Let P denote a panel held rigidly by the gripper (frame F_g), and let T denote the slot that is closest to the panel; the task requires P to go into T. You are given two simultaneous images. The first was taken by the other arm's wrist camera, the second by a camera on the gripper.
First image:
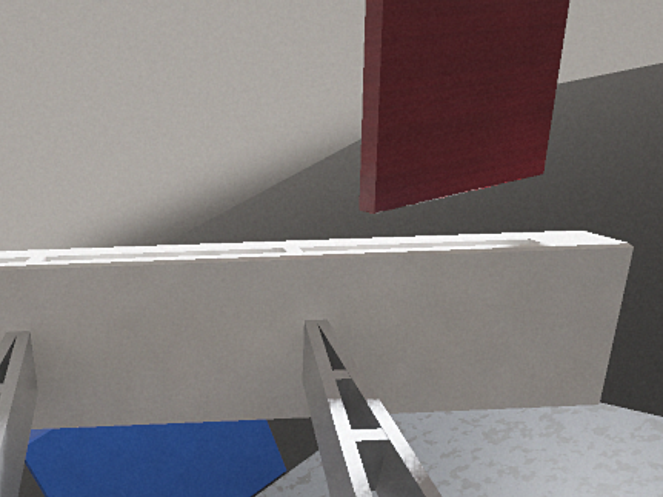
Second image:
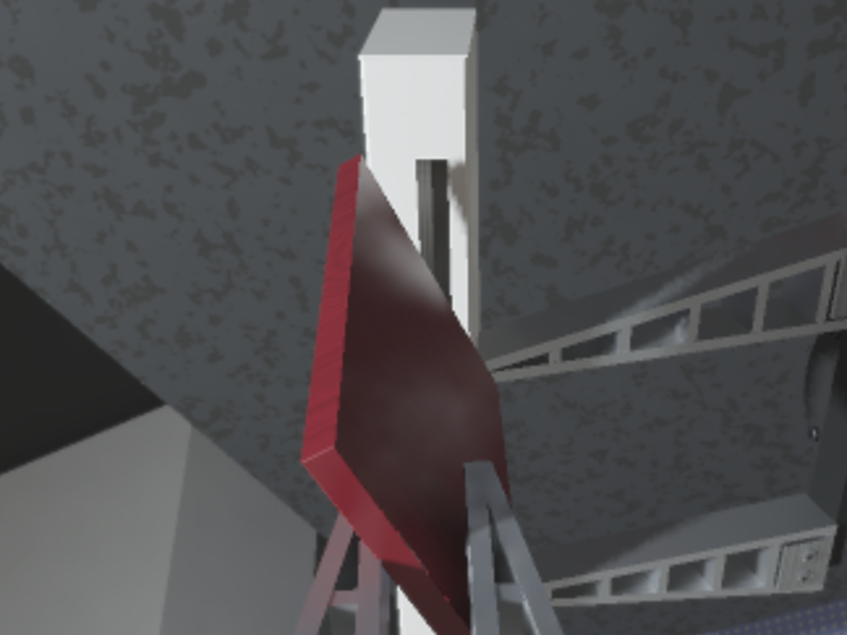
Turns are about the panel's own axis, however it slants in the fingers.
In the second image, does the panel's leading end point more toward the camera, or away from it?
away

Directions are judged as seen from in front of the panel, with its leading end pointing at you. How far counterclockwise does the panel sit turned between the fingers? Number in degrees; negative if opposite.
-27

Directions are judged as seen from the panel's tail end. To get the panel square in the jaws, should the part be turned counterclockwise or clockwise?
clockwise

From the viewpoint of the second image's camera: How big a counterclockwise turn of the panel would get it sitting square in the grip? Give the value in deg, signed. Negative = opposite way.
-27

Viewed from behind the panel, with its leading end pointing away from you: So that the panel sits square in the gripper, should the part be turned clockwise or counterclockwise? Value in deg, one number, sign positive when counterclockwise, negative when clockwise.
-27
